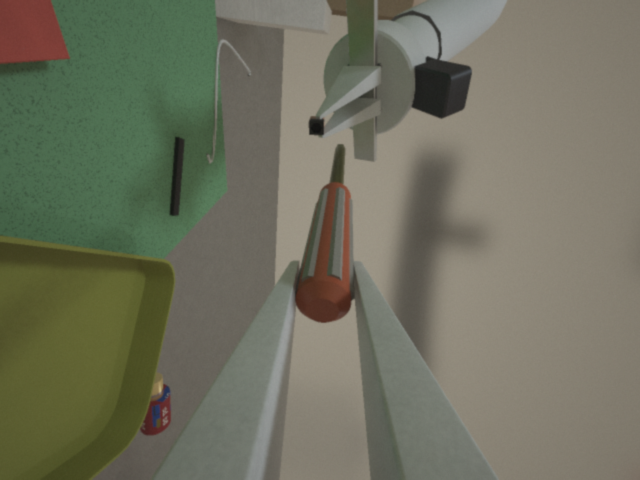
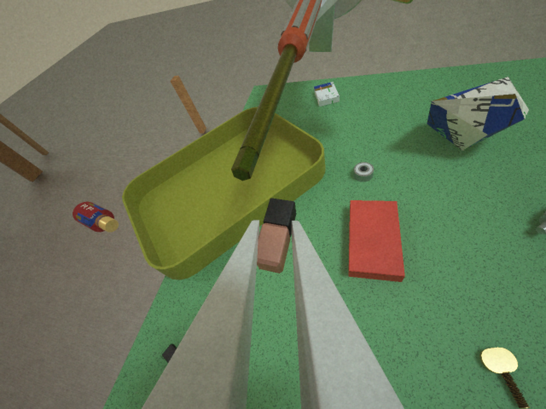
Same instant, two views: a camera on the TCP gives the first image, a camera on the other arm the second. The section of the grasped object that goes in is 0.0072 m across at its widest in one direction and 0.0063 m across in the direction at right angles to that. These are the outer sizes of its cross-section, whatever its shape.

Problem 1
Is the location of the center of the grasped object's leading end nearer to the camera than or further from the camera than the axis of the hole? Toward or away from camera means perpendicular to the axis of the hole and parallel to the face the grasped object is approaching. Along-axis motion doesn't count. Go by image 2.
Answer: nearer
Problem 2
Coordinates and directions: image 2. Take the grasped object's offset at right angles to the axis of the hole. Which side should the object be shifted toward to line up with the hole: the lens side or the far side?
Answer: the far side
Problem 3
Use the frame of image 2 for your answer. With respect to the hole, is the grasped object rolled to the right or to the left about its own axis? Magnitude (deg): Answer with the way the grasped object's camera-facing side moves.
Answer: right, 1°
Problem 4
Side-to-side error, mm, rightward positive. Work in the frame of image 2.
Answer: -18.0 mm
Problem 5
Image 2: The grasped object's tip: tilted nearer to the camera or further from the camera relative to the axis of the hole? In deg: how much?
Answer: nearer, 4°
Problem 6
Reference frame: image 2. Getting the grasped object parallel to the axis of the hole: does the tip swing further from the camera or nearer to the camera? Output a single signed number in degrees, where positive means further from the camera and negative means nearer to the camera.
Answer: 4
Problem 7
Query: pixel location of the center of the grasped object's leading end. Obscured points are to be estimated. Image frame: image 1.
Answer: (340, 148)
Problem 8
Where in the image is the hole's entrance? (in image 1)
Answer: (316, 128)
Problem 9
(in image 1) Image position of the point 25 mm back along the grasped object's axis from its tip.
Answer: (339, 158)
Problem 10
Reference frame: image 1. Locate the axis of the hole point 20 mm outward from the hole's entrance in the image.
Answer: (315, 133)
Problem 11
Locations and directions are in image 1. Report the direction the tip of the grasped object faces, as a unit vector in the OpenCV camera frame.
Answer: [0.09, -0.52, 0.85]
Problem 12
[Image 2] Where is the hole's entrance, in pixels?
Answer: (283, 206)
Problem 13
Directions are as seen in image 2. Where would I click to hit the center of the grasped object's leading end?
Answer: (240, 175)
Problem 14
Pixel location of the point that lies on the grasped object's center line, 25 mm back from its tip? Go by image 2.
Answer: (260, 126)
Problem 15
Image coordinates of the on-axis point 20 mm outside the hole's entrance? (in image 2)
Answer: (294, 165)
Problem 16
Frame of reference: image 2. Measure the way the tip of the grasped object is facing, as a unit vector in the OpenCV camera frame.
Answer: [-0.24, 0.82, -0.52]
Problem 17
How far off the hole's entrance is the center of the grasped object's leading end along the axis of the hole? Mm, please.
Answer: 0.4 mm
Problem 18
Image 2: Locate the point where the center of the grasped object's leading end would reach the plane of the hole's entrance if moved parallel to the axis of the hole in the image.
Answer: (240, 175)
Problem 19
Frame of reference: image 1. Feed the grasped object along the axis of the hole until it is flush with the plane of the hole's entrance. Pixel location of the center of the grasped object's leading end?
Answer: (340, 148)
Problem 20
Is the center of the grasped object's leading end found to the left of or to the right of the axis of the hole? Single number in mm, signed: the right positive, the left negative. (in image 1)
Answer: 16.7
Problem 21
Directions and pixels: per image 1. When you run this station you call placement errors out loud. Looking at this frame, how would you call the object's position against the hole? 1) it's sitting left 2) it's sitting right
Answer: 2
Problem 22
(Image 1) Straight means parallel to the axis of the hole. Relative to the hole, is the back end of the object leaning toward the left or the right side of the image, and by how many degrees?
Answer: Toward the left side, 4 degrees
